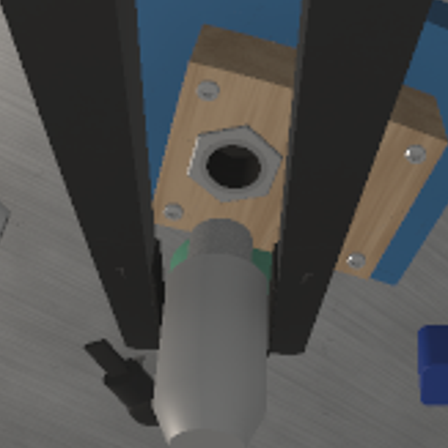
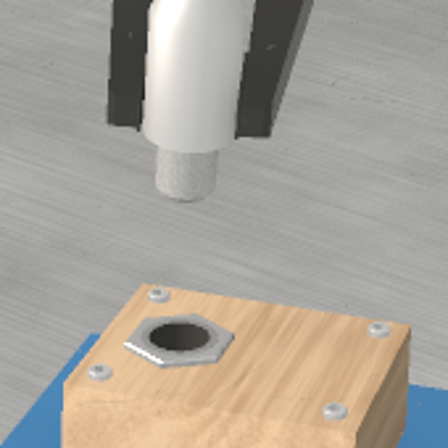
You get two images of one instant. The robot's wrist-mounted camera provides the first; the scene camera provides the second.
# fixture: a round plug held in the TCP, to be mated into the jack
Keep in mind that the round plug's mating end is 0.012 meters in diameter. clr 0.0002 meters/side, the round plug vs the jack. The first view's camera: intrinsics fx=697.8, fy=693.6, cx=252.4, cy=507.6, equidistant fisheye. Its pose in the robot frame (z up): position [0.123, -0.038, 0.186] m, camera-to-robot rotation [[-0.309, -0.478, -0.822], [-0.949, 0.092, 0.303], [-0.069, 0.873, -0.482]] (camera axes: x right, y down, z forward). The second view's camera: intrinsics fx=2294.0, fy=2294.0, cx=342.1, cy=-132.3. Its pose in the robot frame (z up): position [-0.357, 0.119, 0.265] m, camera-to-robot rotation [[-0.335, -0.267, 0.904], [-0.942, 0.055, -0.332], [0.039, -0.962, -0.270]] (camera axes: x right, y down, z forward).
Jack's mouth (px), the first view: (233, 167)
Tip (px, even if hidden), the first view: (221, 233)
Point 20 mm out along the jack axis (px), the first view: (225, 218)
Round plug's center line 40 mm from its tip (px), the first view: (209, 410)
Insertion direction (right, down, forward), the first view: [0.07, -0.87, 0.48]
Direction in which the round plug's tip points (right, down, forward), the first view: [0.03, -0.93, 0.38]
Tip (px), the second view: (185, 192)
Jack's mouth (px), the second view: (179, 336)
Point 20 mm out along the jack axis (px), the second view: (181, 245)
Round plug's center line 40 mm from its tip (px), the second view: (197, 10)
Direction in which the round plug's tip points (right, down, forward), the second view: [-0.08, 0.92, 0.38]
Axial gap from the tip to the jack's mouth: 30 mm
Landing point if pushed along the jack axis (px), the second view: (182, 328)
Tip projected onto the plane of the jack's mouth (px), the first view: (235, 153)
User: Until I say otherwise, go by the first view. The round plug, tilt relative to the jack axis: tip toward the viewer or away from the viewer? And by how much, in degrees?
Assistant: Toward, 6°
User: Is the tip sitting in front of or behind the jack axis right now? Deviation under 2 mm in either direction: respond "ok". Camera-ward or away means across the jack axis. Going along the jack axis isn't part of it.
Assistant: In front
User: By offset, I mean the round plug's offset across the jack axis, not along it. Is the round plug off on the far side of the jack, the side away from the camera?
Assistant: No
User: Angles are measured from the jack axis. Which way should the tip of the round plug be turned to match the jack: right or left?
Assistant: Right
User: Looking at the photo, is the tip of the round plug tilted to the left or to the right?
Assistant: To the left.
